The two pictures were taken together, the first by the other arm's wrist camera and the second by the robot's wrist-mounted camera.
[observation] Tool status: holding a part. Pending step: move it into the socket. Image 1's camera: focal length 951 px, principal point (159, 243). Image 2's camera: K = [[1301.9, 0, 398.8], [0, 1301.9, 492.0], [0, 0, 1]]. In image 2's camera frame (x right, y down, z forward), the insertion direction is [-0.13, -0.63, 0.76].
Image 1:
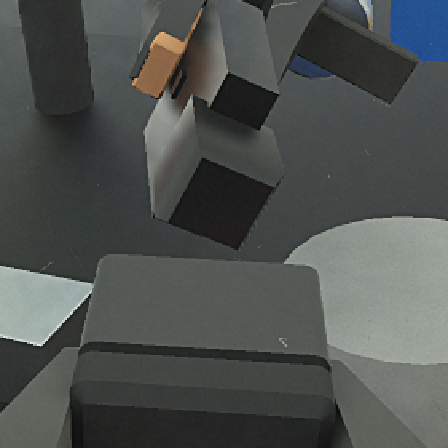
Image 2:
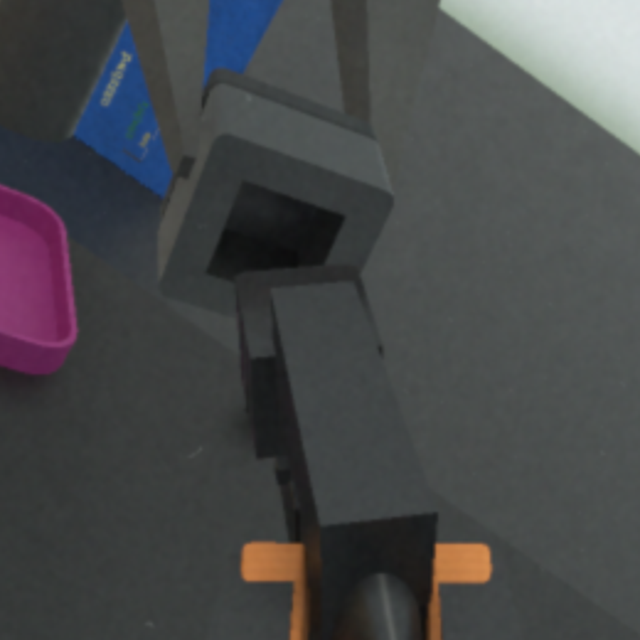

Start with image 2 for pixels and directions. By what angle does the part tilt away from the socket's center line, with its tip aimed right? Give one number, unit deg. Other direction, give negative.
-3
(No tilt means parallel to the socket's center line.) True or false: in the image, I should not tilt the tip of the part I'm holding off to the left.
True
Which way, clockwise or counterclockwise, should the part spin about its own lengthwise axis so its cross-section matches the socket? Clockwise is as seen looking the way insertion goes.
Clockwise
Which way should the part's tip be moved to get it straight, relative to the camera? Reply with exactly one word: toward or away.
away
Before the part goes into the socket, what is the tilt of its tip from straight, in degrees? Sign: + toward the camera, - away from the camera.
+4°
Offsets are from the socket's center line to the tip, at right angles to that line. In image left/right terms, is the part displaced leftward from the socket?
No
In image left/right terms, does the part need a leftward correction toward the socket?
Yes
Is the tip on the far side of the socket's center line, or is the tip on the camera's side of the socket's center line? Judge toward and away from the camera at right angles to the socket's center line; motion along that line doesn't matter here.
Camera's side
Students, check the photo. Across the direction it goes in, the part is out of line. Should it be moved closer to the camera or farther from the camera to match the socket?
Farther
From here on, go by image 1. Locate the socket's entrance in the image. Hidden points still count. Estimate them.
(203, 347)
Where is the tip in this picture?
(220, 205)
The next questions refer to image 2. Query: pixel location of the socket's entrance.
(275, 245)
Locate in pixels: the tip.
(294, 308)
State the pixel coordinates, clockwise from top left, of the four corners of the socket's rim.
(242, 179), (346, 216), (305, 305), (204, 273)
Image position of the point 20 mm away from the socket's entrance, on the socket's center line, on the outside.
(285, 322)
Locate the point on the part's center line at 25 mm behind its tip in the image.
(327, 442)
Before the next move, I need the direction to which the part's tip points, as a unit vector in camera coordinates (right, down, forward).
[-0.20, -0.67, 0.72]
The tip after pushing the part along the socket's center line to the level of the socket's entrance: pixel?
(280, 208)
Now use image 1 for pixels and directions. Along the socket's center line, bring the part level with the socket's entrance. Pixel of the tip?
(216, 312)
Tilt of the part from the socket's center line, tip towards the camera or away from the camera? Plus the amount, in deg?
1° towards
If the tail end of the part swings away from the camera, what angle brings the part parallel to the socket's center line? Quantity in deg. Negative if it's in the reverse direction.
-1
